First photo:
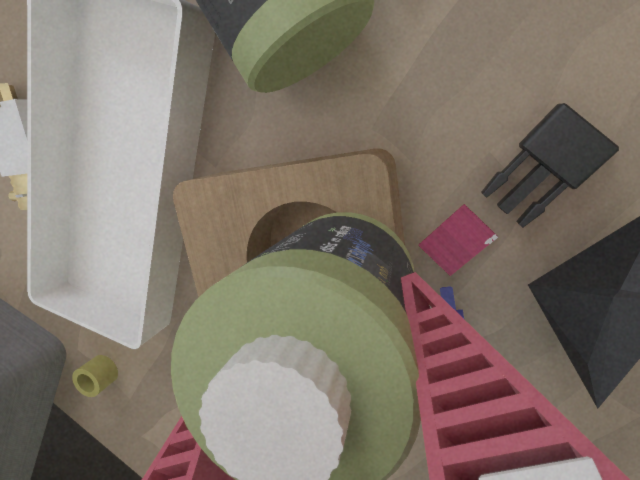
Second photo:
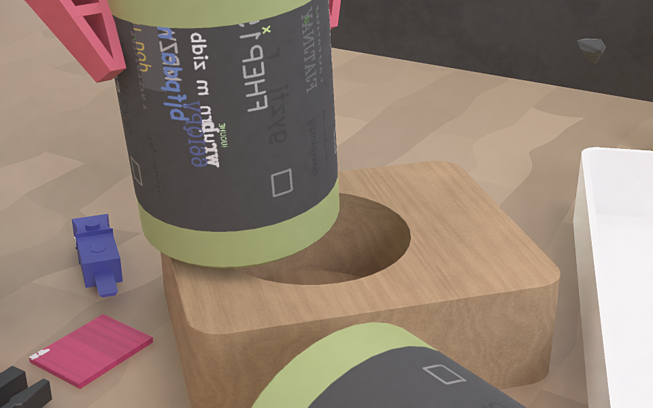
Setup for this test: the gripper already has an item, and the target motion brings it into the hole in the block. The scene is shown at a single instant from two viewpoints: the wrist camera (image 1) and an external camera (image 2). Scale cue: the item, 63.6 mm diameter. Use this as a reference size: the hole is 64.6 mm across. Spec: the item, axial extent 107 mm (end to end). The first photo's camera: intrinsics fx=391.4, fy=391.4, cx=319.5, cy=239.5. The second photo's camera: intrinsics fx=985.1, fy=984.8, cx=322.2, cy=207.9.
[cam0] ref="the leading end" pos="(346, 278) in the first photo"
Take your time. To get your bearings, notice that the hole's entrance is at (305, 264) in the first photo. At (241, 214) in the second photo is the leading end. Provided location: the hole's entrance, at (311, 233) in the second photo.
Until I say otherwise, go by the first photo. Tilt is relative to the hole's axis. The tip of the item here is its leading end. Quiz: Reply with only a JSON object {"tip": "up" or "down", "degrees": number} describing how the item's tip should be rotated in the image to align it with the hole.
{"tip": "up", "degrees": 5.0}

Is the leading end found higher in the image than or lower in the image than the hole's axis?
Lower

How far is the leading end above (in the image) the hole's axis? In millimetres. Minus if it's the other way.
-2.0

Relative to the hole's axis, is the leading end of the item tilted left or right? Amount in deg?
3.4° left

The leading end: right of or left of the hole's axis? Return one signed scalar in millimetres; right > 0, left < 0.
22.4

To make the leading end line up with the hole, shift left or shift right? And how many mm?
22.4 mm left

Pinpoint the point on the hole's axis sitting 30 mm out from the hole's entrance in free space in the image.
(283, 288)

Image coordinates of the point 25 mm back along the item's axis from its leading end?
(336, 296)

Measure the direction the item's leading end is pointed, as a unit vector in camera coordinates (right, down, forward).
[0.22, -0.20, 0.96]

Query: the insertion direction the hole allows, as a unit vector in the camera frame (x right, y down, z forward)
[0.27, -0.28, 0.92]

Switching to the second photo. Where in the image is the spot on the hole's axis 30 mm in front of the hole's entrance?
(310, 148)

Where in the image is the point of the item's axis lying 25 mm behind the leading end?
(233, 146)

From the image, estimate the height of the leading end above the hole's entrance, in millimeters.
7.0

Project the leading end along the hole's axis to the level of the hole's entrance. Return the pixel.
(242, 234)

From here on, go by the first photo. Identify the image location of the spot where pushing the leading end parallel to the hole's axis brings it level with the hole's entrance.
(349, 273)

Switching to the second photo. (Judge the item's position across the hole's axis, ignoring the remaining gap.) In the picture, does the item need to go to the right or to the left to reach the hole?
It needs to go to the right.

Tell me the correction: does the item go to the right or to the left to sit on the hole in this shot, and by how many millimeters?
To the right, 22.4 millimeters
